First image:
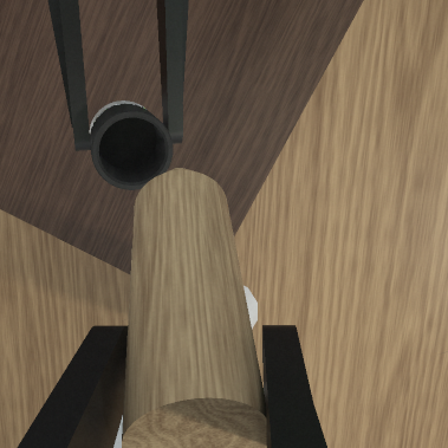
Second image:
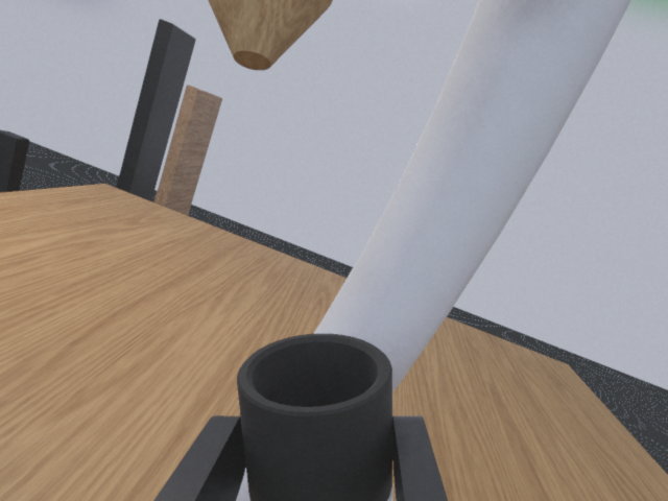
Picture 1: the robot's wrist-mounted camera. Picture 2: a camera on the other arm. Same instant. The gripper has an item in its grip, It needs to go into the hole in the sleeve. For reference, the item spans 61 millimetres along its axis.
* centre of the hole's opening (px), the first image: (133, 151)
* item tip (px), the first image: (179, 176)
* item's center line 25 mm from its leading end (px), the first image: (184, 252)
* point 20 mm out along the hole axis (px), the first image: (140, 164)
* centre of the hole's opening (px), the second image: (314, 366)
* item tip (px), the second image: (252, 61)
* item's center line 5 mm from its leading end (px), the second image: (257, 26)
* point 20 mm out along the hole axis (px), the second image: (308, 252)
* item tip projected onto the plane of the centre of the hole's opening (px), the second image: (277, 373)
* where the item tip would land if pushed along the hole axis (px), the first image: (151, 142)
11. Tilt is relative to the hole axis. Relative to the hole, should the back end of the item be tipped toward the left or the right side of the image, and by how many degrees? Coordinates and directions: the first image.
Toward the right side, 8 degrees
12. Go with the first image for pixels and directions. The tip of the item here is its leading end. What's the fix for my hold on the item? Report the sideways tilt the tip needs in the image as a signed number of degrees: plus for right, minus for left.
-8°
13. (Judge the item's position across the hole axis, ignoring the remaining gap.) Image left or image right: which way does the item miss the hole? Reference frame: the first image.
Image right
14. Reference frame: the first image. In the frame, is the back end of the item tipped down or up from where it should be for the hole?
down
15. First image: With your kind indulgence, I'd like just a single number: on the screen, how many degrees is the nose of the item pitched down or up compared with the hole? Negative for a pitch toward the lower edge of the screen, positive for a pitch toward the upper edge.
+21°
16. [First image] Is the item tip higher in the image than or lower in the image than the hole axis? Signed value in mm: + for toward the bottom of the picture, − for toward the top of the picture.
-3
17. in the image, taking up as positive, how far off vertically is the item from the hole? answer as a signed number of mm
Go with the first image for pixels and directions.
+3 mm
